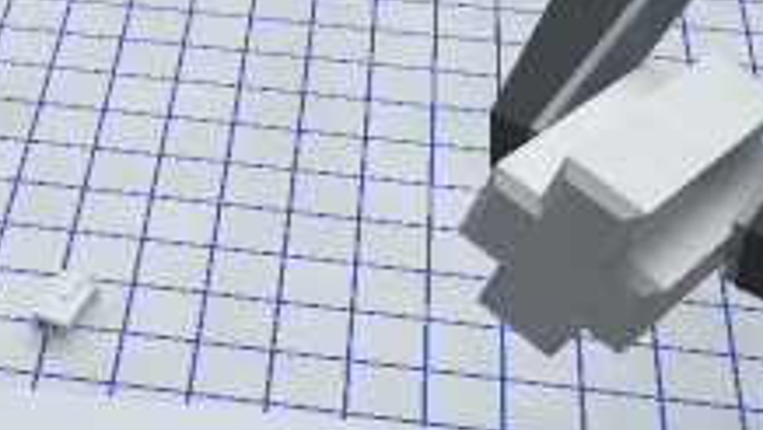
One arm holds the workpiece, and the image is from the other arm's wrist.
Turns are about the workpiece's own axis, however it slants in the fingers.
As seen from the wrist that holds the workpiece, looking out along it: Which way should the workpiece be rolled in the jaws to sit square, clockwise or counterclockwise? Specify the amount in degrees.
13° clockwise

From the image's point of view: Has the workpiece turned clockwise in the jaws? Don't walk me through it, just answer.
yes

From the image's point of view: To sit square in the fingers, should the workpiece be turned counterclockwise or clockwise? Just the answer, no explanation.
counterclockwise

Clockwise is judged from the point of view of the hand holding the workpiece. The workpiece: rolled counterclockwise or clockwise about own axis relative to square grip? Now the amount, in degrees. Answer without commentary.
13° counterclockwise
